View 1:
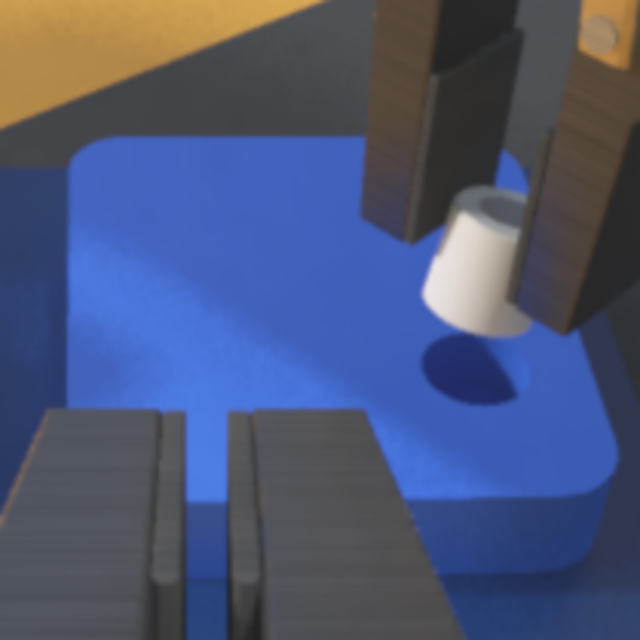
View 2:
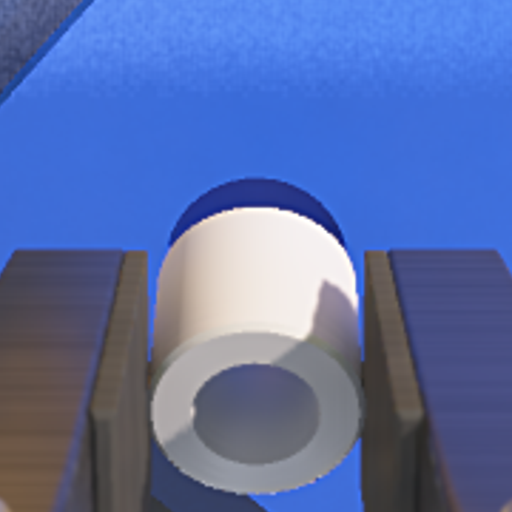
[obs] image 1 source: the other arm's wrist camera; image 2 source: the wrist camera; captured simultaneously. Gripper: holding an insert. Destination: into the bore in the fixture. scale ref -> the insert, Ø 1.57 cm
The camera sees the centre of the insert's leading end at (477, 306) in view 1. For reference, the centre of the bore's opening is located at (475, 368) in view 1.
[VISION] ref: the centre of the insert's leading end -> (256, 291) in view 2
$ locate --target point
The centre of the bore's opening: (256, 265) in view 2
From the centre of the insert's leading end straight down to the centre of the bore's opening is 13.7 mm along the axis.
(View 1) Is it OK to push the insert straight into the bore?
No. Swing the insert's tail end 7° left and 12° closer to the camera, pivoting on its leading end. Move the insert 1.4 mm right and 2.5 mm farther from the camera. Then slide it straight in.
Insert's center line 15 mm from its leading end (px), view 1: (510, 214)
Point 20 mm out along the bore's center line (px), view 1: (497, 263)
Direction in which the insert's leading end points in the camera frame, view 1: [-0.21, 0.83, 0.51]
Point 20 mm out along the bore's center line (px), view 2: (256, 356)
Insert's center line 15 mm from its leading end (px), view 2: (255, 412)
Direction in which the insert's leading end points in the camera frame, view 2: [0.01, -0.51, 0.86]
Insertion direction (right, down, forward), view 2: [0.00, -0.29, 0.96]
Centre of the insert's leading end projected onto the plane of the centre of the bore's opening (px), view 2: (256, 234)
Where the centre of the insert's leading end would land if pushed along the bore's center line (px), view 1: (463, 377)
